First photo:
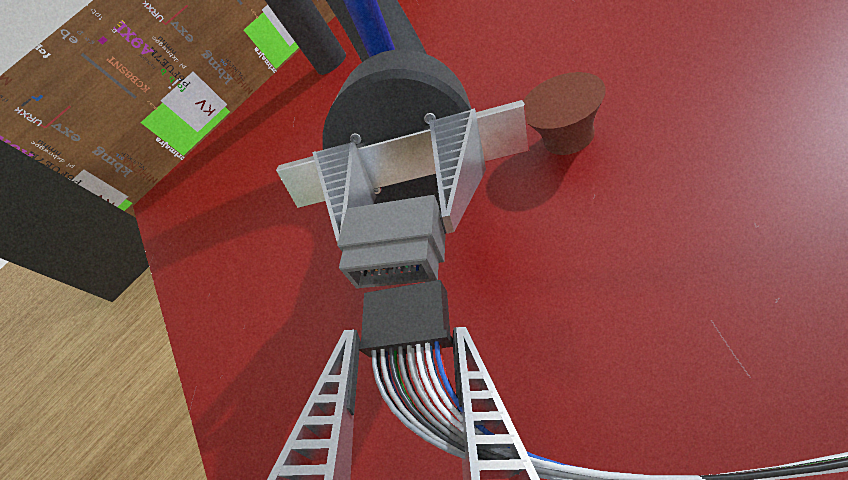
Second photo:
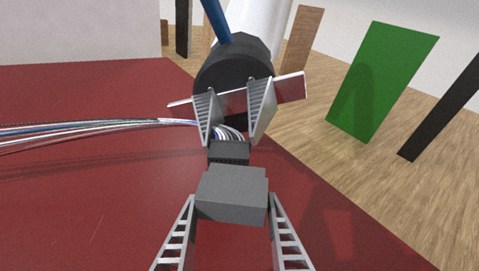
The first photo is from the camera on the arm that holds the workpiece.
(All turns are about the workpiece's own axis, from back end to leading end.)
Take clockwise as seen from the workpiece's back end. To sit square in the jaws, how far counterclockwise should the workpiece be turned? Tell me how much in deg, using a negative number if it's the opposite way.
-17

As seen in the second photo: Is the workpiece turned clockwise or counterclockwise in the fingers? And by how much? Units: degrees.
Clockwise, 17°

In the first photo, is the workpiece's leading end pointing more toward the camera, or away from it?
Away

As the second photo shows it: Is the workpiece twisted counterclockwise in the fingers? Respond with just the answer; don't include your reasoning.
No
